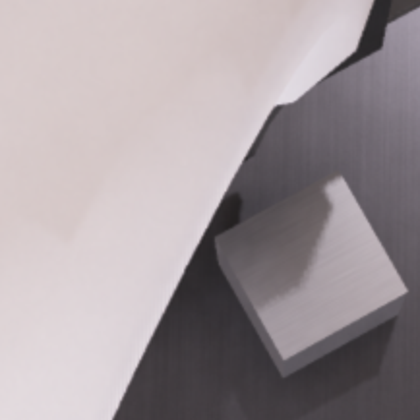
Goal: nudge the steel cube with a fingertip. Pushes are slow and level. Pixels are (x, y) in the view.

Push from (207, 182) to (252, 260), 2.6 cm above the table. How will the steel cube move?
It slides, and turns counterclockwise by about 10° (seen from above).
